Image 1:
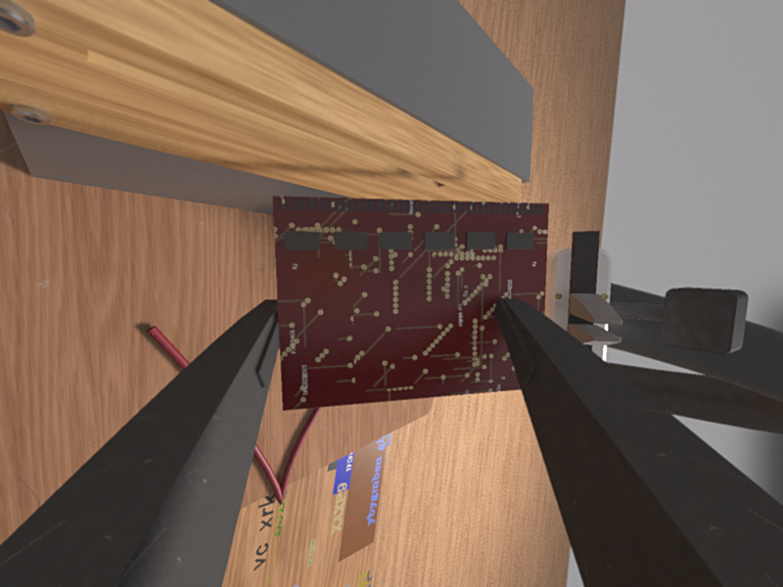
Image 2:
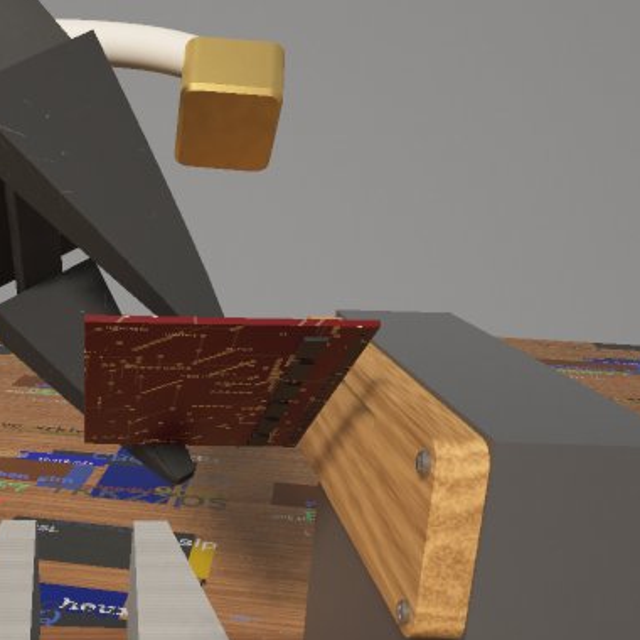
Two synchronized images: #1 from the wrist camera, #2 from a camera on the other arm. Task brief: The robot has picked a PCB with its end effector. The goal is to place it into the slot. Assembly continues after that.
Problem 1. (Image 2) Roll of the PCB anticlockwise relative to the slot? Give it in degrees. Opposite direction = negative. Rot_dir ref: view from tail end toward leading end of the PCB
34
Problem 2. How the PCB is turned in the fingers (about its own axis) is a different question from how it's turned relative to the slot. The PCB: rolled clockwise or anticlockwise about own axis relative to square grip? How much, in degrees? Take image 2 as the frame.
Clockwise, 9°
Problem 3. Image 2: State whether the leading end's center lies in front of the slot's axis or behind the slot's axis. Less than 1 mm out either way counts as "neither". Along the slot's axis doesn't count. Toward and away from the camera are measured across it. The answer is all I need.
In front
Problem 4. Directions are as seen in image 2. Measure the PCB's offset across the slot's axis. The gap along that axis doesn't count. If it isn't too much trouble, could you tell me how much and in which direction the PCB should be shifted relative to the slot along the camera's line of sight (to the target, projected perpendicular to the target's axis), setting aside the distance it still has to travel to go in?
30 mm away from the camera
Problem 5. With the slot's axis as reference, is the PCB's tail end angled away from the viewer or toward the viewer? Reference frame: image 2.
Toward
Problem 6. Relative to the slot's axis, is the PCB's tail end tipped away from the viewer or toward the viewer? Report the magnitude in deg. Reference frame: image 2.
Toward, 2°
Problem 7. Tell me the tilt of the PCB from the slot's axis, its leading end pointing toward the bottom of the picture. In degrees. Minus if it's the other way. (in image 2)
-1
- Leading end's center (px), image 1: (421, 200)
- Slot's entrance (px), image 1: (337, 147)
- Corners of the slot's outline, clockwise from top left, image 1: (94, 52), (444, 184), (437, 186), (93, 63)
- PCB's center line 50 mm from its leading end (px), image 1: (421, 356)
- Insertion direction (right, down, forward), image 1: [0.01, -1.00, -0.07]
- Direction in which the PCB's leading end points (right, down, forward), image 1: [-0.01, -0.99, -0.10]
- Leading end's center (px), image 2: (330, 394)
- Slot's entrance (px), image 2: (337, 378)
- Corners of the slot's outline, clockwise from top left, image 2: (311, 343), (374, 414), (372, 426), (310, 352)
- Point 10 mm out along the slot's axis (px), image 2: (302, 377)
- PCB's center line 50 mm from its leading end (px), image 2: (139, 391)
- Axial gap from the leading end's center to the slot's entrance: 8 mm
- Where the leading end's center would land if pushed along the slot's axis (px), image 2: (361, 395)
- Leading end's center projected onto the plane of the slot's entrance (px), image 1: (421, 174)
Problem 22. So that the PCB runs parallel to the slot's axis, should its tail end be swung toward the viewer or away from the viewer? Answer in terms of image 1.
Toward
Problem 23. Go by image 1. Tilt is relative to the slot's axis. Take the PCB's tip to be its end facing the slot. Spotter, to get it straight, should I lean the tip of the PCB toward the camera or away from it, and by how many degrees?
Away from the camera, 2°
